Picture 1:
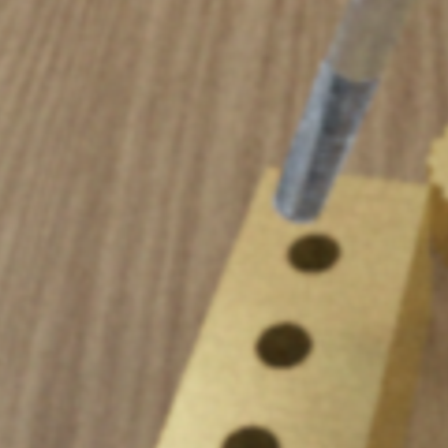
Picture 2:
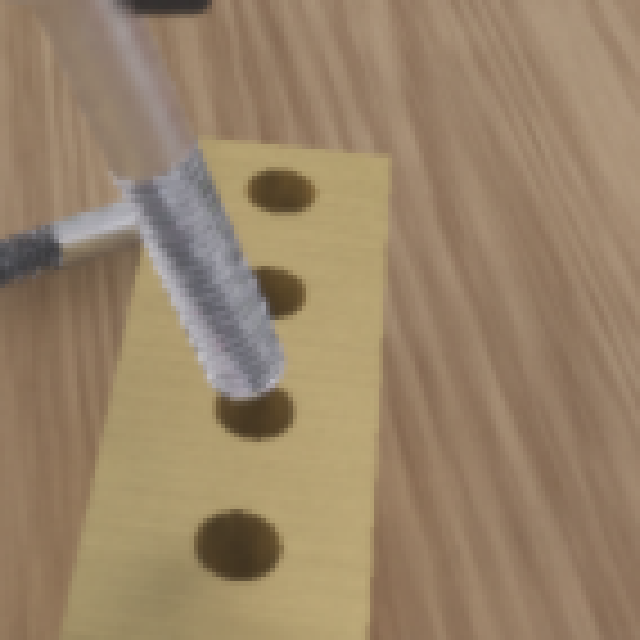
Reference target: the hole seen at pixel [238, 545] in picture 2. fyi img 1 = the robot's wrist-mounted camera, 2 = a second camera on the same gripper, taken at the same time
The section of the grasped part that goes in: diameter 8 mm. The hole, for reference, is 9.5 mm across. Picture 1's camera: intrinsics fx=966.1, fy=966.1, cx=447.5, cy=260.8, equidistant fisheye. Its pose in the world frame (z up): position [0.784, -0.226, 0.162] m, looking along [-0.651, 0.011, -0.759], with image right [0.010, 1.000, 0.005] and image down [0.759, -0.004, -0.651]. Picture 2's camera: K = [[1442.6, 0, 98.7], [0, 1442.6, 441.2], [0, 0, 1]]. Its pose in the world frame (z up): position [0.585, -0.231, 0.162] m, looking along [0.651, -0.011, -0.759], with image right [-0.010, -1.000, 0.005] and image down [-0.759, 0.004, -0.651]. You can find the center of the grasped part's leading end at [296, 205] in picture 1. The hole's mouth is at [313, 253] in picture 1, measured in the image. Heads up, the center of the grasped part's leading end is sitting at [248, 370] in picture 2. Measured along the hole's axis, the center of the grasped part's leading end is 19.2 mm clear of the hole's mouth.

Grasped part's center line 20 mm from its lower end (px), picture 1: [334, 111]
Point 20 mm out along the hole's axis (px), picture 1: [301, 168]
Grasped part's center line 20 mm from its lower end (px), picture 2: [185, 226]
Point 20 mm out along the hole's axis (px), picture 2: [254, 420]
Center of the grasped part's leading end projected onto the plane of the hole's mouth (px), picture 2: [234, 491]
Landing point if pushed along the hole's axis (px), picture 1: [309, 286]

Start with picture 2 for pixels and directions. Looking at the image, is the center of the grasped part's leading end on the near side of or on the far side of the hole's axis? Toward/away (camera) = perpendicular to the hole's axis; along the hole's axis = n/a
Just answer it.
Far side

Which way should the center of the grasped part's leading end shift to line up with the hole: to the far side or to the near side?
Near side

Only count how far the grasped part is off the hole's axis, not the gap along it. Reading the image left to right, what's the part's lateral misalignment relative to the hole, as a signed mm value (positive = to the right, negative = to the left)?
-1.2 mm

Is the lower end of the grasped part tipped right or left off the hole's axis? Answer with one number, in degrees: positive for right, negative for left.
+21

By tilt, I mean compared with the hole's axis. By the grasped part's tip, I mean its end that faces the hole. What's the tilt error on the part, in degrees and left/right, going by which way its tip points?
21° right
